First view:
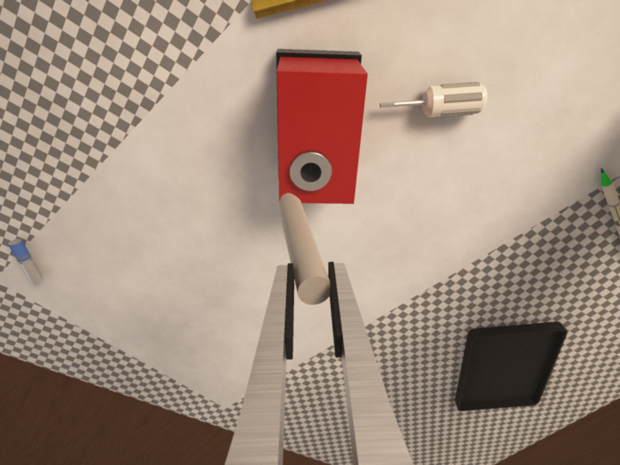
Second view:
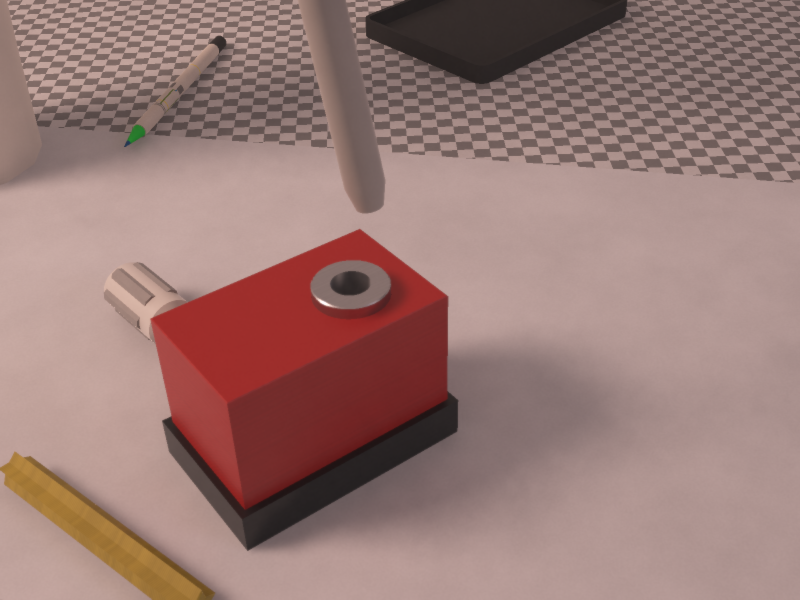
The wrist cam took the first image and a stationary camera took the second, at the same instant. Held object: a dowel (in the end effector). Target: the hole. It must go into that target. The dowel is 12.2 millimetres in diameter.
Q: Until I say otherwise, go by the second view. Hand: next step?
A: Tilt the dowel's tail end 9° right and 4° towards the camera, pivoting on its tip. Shift the dowel 7.2 mm left and 10.8 mm away from the camera. Then slide it straight in.
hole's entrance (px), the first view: (310, 172)
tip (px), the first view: (288, 200)
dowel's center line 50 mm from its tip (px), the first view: (301, 246)
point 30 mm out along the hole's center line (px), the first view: (312, 195)
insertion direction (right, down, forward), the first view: [-0.03, -0.55, 0.84]
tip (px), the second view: (369, 205)
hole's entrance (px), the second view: (350, 283)
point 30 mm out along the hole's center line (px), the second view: (345, 204)
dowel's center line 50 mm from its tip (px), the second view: (332, 44)
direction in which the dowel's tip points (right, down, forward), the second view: [0.18, 0.81, 0.56]
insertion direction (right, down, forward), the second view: [0.02, 0.79, 0.62]
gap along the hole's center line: 36.1 mm
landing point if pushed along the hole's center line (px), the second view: (374, 302)
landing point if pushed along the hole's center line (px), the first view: (289, 172)
